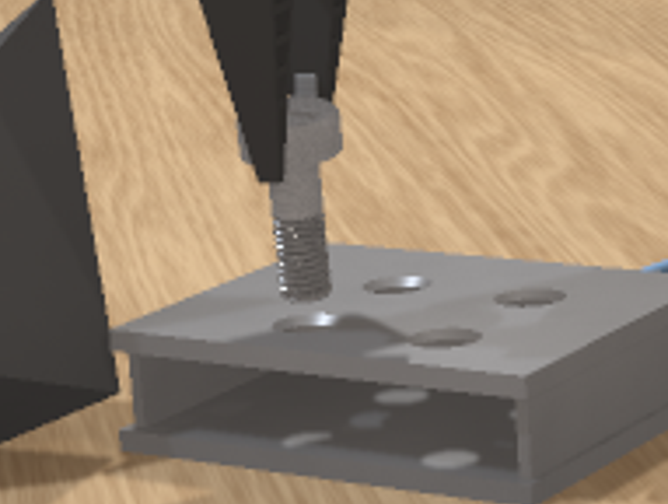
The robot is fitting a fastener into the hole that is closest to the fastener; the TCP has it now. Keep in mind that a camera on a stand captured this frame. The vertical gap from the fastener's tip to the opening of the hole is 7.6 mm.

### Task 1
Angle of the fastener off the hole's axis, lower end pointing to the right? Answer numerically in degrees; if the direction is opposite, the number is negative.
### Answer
1
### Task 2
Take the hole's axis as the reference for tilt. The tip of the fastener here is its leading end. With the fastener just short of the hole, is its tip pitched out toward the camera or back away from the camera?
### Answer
Back away from the camera
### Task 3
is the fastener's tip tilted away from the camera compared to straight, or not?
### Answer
yes
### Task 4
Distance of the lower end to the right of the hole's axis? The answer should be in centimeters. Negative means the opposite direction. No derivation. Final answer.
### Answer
0.00
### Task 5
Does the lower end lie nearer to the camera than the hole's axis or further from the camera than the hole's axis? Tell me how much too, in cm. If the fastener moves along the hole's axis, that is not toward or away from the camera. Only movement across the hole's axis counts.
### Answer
Can't tell exactly from this view: probably between 1.30 cm nearer and 0.00 cm. A closer look or another angle would help.
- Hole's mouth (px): x=308, y=323
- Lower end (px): x=306, y=293
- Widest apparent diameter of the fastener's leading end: 51 px
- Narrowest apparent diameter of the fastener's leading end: 20 px
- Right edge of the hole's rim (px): x=336, y=321
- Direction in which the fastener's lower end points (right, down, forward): [0.08, 0.89, 0.44]
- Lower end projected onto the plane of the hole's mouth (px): x=308, y=326
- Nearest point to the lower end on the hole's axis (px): x=305, y=290
